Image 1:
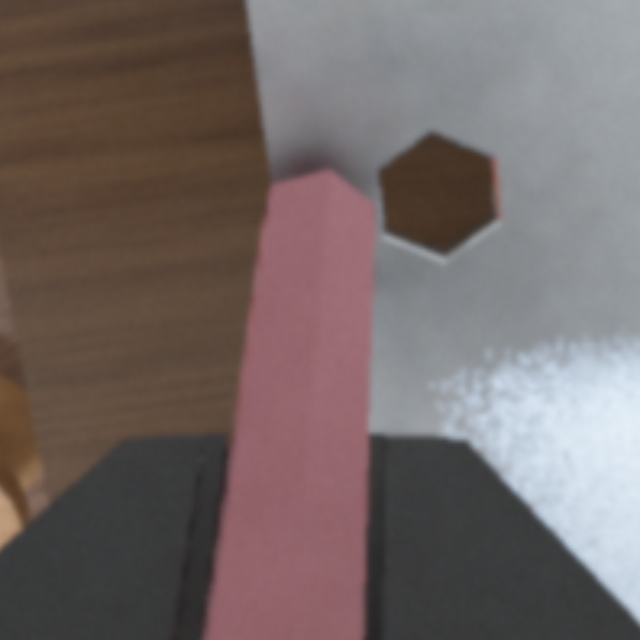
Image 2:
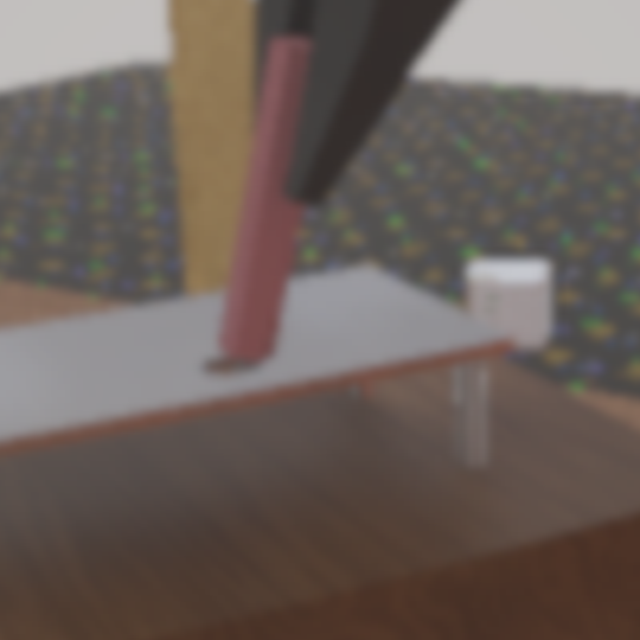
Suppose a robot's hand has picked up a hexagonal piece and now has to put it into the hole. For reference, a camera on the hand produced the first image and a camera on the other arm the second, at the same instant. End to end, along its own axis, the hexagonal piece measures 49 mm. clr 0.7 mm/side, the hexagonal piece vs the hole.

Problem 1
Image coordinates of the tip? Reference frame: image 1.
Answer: (317, 220)
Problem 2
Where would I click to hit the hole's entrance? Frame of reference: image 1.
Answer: (438, 196)
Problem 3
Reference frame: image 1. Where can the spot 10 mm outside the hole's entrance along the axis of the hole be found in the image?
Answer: (451, 237)
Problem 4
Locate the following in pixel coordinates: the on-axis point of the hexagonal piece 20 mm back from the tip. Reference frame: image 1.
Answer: (303, 377)
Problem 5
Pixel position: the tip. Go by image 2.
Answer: (245, 351)
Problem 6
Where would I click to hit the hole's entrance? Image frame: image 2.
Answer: (230, 364)
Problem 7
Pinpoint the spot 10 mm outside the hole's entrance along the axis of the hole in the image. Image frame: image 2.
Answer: (226, 305)
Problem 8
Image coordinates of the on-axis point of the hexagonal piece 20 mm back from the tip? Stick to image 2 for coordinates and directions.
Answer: (268, 228)
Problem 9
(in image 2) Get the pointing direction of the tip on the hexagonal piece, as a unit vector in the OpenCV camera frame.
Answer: [-0.18, 0.95, 0.25]
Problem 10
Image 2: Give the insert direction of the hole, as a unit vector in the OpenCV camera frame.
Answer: [0.05, 0.97, 0.26]
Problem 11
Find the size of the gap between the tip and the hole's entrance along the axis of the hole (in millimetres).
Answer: 5.2
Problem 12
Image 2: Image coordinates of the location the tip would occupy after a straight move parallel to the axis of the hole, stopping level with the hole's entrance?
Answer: (248, 383)
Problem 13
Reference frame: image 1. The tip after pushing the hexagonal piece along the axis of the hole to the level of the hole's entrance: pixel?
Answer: (315, 200)
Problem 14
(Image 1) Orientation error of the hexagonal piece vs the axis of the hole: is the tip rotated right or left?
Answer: Right
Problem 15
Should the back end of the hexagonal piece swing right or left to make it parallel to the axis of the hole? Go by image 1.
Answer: Right
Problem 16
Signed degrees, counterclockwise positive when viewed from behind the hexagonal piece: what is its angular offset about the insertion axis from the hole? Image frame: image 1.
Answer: -18.6
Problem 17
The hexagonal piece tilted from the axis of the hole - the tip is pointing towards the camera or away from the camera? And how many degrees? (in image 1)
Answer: 11.9 deg towards
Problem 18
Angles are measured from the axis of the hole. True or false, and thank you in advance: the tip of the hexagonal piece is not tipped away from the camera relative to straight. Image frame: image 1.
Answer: True
